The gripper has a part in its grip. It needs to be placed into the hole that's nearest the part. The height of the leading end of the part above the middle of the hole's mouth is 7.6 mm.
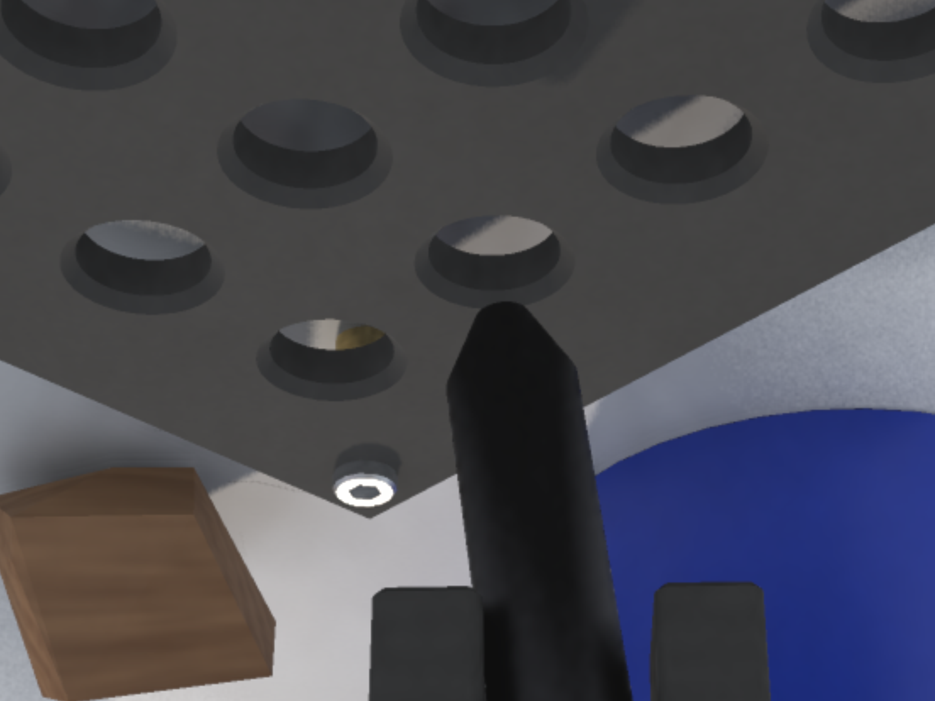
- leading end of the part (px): x=502, y=317
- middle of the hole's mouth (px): x=494, y=264
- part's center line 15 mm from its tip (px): x=533, y=523
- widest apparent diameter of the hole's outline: 132 px
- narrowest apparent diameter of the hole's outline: 77 px
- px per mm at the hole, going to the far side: 8.7
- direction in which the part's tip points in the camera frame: [-0.14, -0.86, 0.48]
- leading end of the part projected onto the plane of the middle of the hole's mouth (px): x=499, y=220
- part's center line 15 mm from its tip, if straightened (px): x=508, y=526

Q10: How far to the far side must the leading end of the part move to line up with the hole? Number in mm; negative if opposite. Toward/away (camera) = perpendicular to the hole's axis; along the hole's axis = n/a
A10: 5

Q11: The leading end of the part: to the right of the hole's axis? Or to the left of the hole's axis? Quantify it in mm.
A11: 0 mm

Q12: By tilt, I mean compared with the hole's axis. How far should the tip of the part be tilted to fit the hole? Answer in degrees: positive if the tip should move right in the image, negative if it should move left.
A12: +6°

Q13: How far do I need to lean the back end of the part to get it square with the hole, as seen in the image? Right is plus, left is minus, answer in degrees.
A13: -6°

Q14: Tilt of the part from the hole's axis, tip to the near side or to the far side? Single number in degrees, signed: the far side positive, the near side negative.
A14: 1
